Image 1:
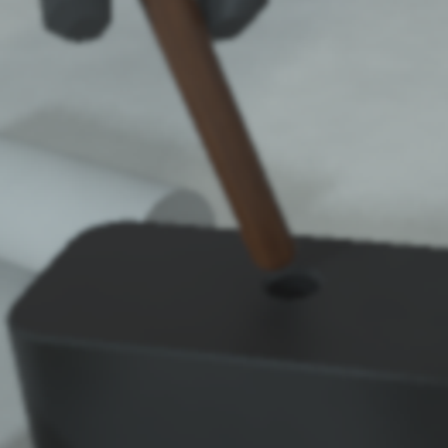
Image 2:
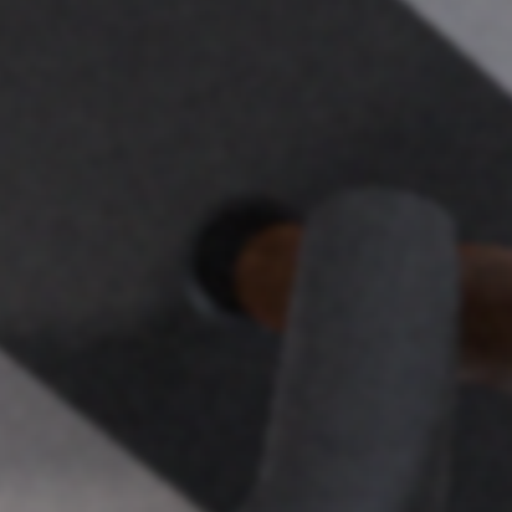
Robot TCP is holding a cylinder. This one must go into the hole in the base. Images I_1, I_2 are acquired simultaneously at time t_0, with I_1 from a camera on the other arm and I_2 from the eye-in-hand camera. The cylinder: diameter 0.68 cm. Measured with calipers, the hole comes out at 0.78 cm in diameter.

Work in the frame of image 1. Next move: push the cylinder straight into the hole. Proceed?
No. Tilt the cylinder's rear end 14.6° to the right and 5.7° further from the camera, pivoting on its tip. Move the cylinder 1.6 mm to the right. Then guide it straight in.
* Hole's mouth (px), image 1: (292, 282)
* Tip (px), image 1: (280, 265)
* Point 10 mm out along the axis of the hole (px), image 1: (287, 224)
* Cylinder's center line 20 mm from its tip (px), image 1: (234, 157)
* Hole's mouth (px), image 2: (250, 263)
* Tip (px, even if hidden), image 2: (274, 275)
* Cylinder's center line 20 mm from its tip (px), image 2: (380, 295)
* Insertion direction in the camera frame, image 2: [-0.15, -0.09, 0.98]
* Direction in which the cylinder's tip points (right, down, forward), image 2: [-0.42, -0.08, 0.91]
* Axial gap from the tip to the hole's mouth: 3.2 mm
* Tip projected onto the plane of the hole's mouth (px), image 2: (272, 272)
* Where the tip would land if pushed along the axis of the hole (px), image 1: (282, 283)
